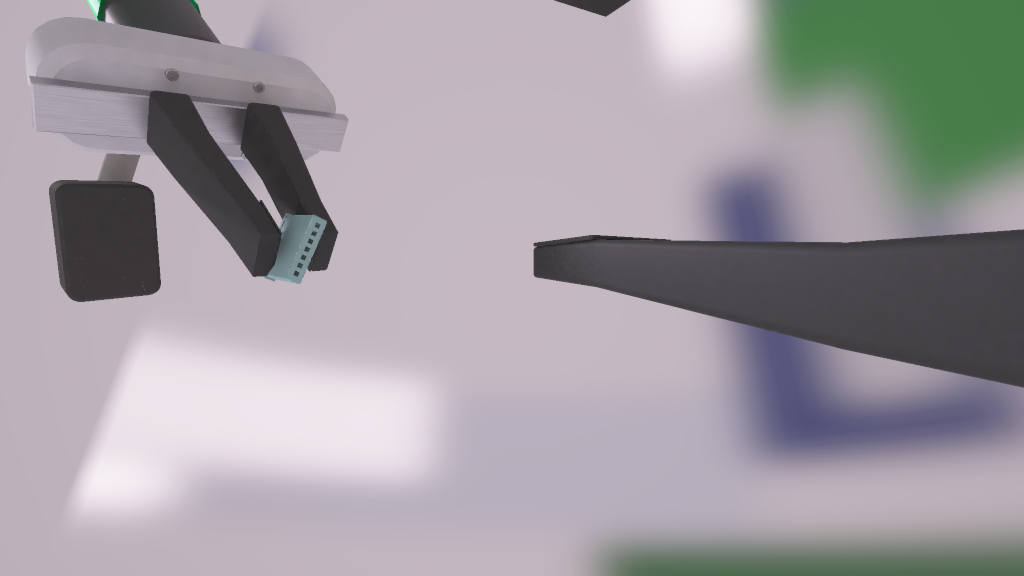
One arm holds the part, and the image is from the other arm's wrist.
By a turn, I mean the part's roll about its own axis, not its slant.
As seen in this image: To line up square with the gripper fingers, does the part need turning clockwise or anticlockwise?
anticlockwise
